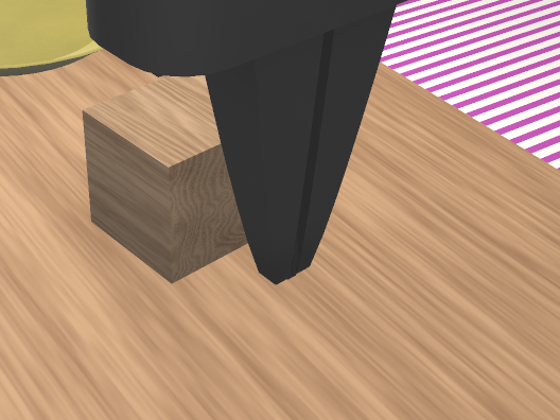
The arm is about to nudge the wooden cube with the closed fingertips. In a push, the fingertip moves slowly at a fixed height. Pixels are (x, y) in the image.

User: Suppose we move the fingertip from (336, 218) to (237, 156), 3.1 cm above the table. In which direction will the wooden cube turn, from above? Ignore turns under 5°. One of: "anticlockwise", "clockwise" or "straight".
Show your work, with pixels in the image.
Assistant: In the image, it goes mostly left.
The center of mass is at (180, 171). Projected to the push's height, it's at (180, 163).
The push's line passes above the center of mass.
Pushing left, above the center of mass, turns it counterclockwise.
Answer: anticlockwise
